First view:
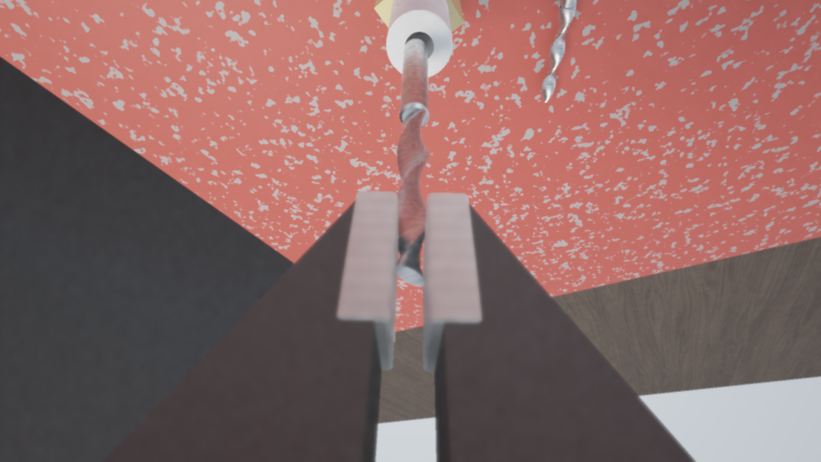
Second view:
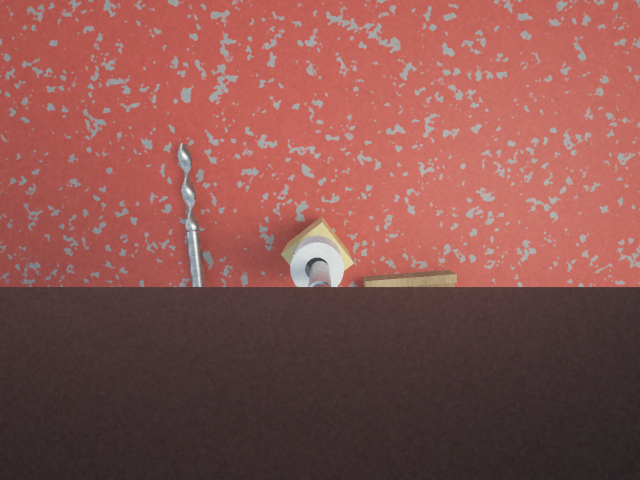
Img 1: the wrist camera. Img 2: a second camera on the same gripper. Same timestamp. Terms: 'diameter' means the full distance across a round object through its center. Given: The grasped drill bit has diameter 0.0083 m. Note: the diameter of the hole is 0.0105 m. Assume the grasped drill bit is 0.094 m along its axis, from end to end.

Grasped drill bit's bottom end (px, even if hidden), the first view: (415, 50)
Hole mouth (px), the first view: (419, 47)
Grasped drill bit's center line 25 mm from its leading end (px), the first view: (414, 86)
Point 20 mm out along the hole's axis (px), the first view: (419, 75)
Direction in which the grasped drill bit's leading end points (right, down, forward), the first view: [0.02, -0.77, 0.64]
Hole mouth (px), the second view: (317, 269)
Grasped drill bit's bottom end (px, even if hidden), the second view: (319, 270)
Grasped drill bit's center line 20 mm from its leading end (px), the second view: (319, 279)
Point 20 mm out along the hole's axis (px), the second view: (316, 278)
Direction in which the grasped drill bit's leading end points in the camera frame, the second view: [0.00, -0.11, 0.99]
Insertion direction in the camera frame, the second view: [0.00, -0.11, 0.99]
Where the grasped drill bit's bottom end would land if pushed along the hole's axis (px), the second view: (319, 269)
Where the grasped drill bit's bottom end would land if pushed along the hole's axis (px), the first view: (415, 47)
